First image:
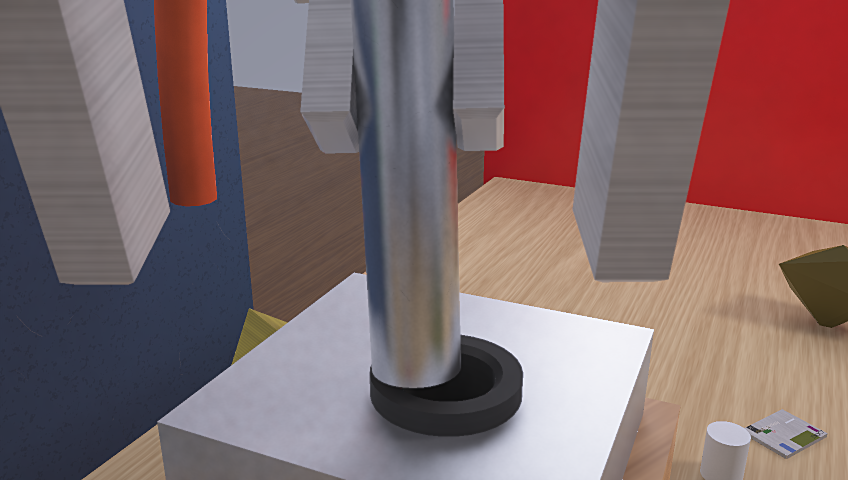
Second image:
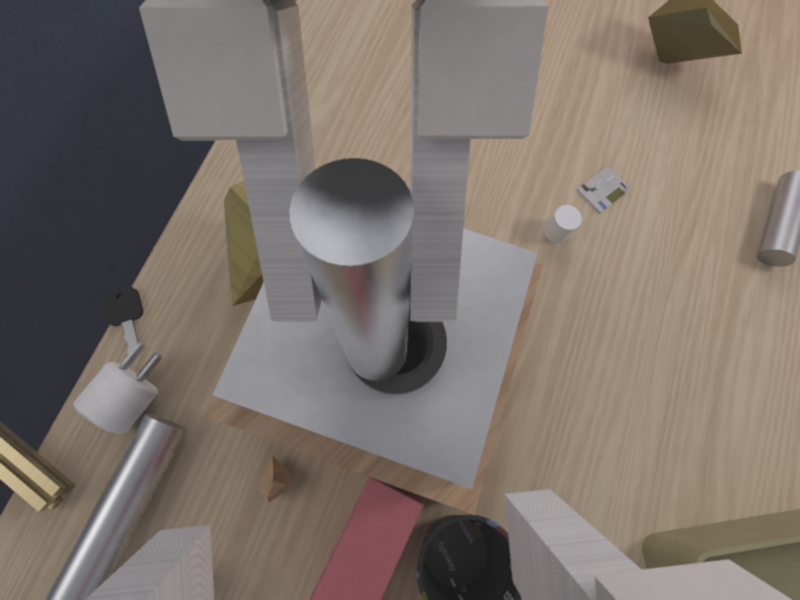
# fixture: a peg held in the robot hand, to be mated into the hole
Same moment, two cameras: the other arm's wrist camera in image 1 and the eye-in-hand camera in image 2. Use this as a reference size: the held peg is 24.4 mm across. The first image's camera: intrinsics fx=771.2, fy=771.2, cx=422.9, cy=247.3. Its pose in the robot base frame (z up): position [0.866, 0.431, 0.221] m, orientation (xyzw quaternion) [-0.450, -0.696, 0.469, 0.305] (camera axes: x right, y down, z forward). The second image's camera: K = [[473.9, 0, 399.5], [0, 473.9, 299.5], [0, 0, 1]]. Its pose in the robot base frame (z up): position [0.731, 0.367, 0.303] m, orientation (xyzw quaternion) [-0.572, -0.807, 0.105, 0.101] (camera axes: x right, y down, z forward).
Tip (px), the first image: x=416, y=366
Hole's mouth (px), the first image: x=446, y=370
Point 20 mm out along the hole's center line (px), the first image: x=447, y=306
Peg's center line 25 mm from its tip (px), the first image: x=413, y=280
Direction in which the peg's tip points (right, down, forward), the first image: [0.03, 0.95, 0.30]
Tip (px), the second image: x=376, y=350
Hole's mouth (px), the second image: x=396, y=340
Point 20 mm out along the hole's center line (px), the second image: x=397, y=330
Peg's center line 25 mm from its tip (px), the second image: x=373, y=332
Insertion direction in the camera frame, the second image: [-0.04, 0.28, 0.96]
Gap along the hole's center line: 3.5 mm
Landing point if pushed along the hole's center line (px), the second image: x=376, y=352
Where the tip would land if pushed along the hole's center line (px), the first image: x=416, y=378
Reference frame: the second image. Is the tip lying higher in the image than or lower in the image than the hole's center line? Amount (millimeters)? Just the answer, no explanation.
4.9 mm lower
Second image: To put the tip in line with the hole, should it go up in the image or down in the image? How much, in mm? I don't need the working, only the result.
4.9 mm up
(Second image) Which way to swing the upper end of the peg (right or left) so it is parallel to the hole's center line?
Right
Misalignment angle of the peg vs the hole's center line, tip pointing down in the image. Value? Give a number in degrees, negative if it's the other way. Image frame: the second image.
4.5
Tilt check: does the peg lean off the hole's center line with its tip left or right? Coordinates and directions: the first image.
Right
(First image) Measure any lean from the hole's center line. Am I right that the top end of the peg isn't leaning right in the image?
Yes
